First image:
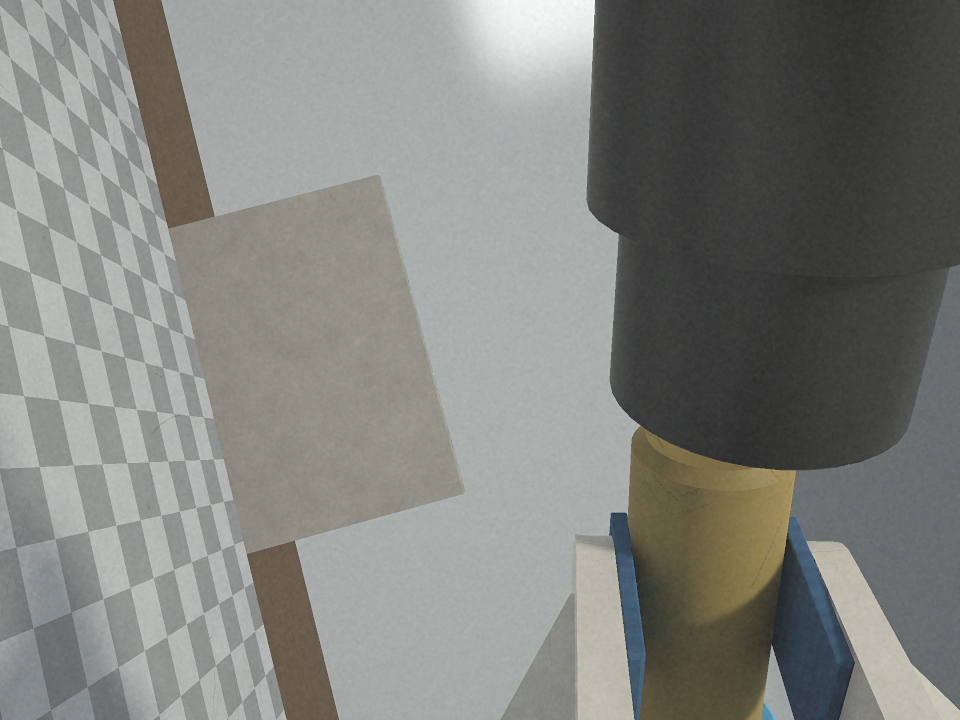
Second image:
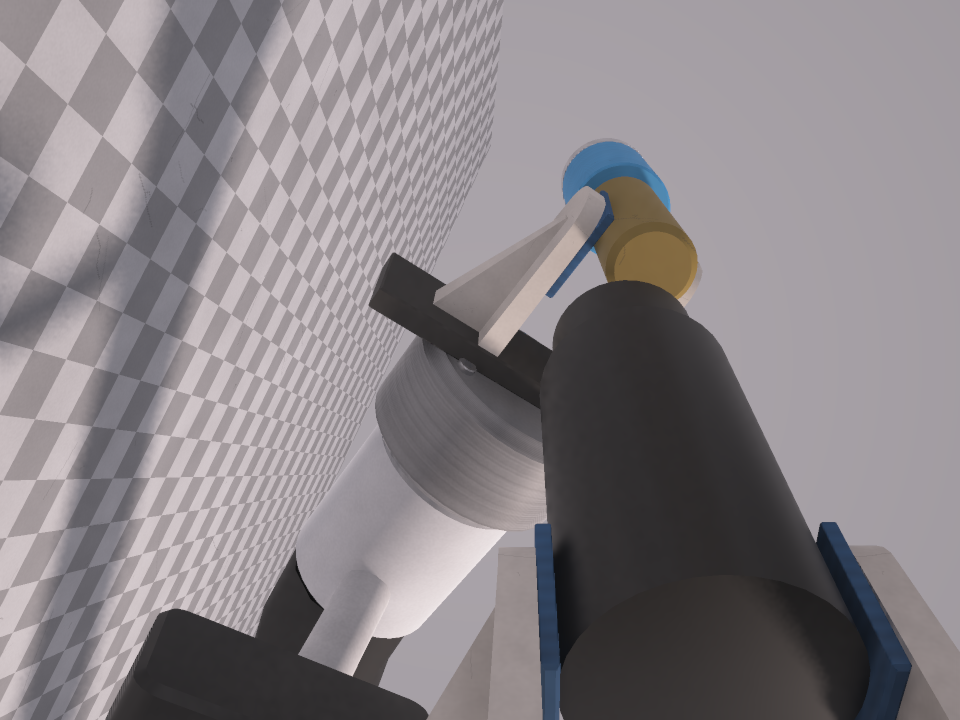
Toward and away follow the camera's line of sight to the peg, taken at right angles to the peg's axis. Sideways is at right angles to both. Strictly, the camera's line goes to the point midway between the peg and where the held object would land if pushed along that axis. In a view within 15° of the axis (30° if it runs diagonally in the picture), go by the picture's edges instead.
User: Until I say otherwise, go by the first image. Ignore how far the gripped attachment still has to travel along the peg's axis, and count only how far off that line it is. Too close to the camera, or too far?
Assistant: Too close.
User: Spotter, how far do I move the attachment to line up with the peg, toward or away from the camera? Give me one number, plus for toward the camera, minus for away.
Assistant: -13 mm
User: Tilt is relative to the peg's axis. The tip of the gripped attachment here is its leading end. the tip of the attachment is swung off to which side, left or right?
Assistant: left
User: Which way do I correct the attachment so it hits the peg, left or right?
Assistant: left
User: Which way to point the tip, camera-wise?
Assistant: Toward the camera.
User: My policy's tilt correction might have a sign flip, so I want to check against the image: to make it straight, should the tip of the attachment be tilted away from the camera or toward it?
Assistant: The tip should be tilted toward the camera.
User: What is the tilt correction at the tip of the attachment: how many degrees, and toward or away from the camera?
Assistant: 3° toward the camera
